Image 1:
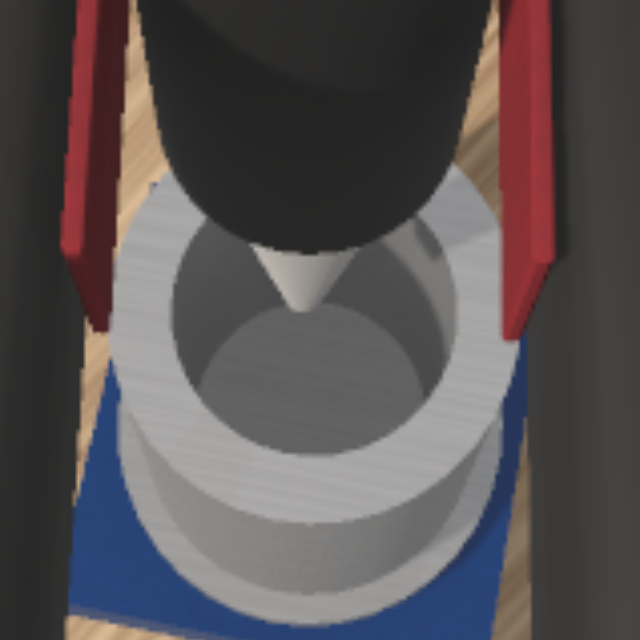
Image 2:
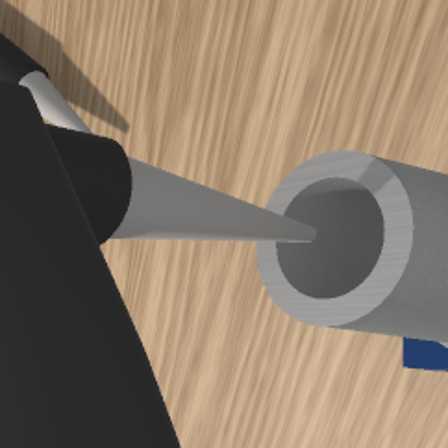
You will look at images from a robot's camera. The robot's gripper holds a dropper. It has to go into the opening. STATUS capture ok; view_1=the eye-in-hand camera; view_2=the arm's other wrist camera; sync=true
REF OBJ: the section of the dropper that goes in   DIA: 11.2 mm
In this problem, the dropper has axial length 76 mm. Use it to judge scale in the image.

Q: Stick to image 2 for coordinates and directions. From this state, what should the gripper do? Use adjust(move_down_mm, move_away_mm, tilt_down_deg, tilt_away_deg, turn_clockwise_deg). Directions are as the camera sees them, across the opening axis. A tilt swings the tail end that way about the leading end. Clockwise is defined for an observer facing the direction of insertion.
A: adjust(0.0, -0.8, 0, 0, 0)
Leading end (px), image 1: (303, 294)
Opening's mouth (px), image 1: (314, 309)
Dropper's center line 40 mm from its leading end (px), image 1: (310, 79)
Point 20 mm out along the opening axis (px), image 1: (317, 222)
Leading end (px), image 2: (310, 234)
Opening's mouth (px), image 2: (326, 237)
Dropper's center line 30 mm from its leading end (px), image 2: (139, 201)
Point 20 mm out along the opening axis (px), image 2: (217, 217)
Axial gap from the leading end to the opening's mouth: 2.3 mm
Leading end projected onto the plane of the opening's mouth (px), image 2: (321, 236)
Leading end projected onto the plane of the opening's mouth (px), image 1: (303, 302)
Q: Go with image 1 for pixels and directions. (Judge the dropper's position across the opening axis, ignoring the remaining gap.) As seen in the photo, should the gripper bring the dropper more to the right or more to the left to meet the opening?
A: It should bring it more to the right.
